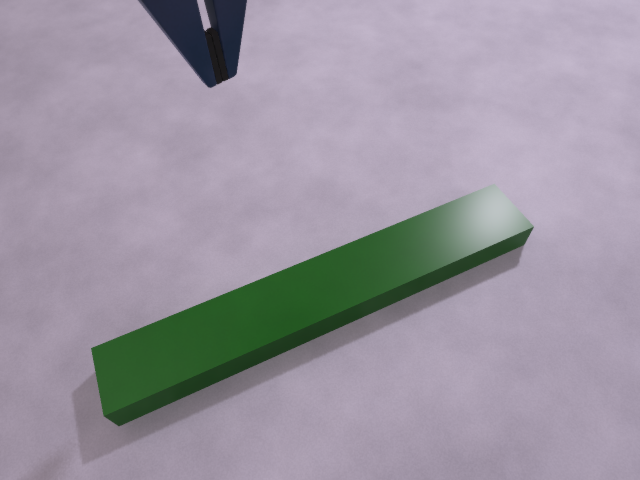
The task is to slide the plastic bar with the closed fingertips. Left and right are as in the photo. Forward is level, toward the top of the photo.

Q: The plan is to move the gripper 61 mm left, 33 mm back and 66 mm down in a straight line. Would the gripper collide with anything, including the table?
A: No
